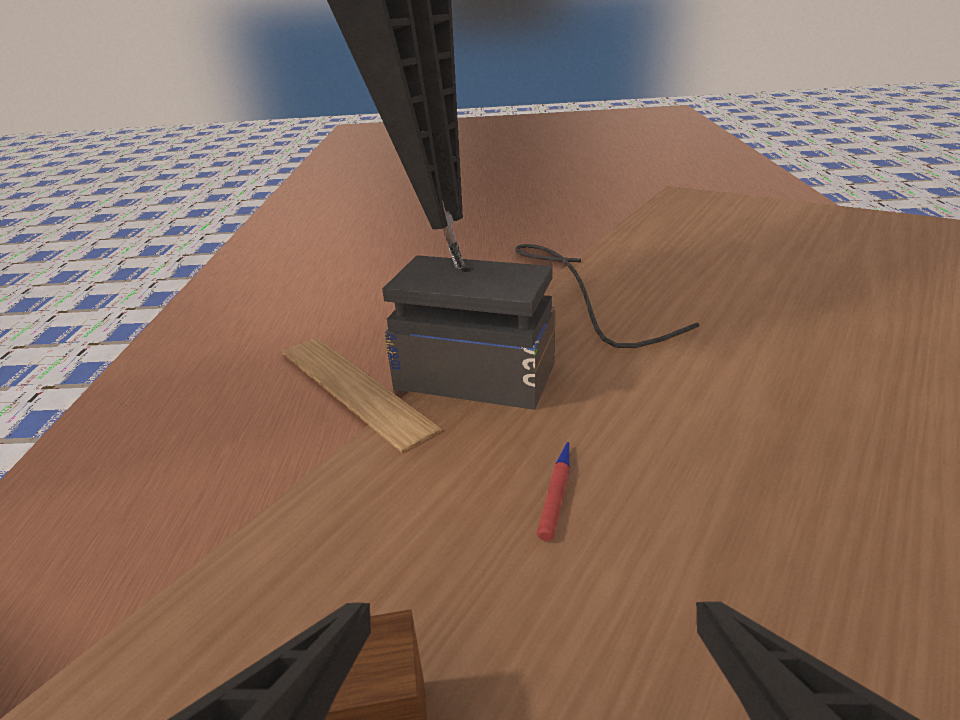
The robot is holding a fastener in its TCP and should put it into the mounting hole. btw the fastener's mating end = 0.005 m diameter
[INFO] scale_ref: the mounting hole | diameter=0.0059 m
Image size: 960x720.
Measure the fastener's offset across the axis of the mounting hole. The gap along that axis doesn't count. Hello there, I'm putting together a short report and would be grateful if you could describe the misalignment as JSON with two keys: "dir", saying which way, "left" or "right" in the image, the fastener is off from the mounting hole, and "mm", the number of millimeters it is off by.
{"dir": "left", "mm": 3}

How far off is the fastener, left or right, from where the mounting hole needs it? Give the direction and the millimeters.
3 mm left

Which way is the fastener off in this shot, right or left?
It's off to the left.

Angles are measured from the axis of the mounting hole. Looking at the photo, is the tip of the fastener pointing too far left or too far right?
It's pointing too far right.

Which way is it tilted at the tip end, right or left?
right

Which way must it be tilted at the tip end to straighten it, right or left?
left
